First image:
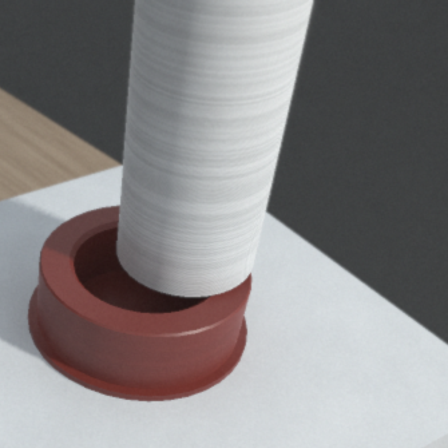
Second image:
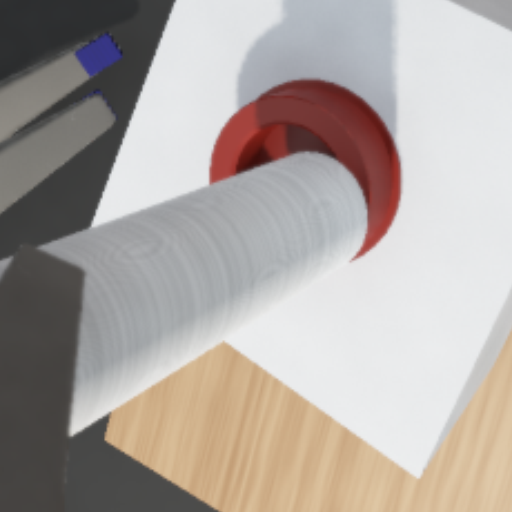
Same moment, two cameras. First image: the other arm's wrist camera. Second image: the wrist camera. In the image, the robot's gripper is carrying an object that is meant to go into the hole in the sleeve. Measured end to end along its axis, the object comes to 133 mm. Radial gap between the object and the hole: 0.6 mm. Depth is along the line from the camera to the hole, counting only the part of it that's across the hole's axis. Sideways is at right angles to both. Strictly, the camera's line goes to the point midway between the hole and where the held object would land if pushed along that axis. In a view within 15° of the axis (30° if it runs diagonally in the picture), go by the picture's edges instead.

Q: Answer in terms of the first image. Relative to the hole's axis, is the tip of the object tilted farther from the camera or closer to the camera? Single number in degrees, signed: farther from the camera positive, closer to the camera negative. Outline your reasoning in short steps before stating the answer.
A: If it were straight, the object would be seen about 54° from end-on
It's seen about 52° from end-on
Its rear end leans 54 - 52 = 2° closer to the camera, so its tip points farther from the camera
Answer: +2
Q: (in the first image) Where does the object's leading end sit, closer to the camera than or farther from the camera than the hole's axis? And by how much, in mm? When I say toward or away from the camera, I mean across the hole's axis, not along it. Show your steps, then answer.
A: The first image: tip at [184, 251], hole at [145, 263]
The second image: tip at [313, 211], hole at [286, 185]
Let g be the gap along the axis, d the offset away from the first image's camera, and s the offset to the right in the first image
s ≈ 7.8 mm
In the first image it looks 3.6 mm out along the axis: 0.8 g + 0.6 d - 0.02 s = 3.6
In the second image it looks -3.1 mm out along the axis: 0.5 g - 0.86 d + 0.1 s = -3.1
Solving: g = 0.9 mm, d = 5.0 mm
Answer: 5.0 mm farther
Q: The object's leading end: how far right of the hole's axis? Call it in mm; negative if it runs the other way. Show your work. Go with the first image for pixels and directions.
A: Tip at [184, 251], hole at [145, 263]
Gap along the axis ≈ 0.8 mm
Pushed straight in, it lands at [184, 255]
Its miss has a component of 37.0 px right
Scale that way ≈ 4.77 px/mm
Offset = 37.0 / 4.77 = 7.8 mm
Answer: +7.8
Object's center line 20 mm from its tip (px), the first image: [196, 171]
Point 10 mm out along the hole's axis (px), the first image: [151, 224]
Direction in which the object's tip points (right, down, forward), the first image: [0.01, 0.73, 0.69]
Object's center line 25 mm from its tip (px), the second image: [260, 236]
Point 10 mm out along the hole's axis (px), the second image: [267, 195]
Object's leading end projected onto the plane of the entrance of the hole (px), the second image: [314, 210]
